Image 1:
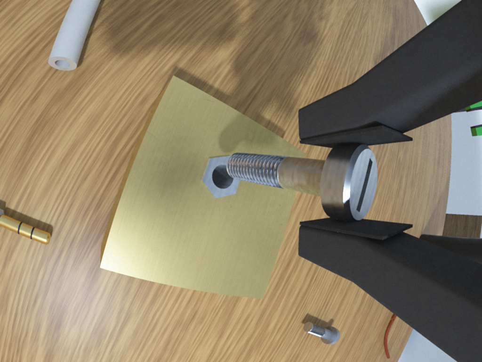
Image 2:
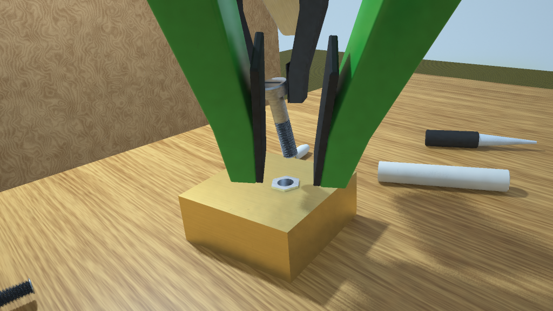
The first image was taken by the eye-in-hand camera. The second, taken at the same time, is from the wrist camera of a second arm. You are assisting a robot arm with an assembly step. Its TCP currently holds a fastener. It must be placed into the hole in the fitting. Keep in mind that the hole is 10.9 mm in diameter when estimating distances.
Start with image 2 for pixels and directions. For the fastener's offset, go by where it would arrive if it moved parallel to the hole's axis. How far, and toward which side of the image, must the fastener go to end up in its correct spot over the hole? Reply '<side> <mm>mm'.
left 4.6mm

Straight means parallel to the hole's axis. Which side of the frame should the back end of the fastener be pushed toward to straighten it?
Right

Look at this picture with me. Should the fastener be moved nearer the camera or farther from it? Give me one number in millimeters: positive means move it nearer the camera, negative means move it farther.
+2.7 mm

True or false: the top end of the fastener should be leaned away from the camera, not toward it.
True

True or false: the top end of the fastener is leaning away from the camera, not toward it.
False
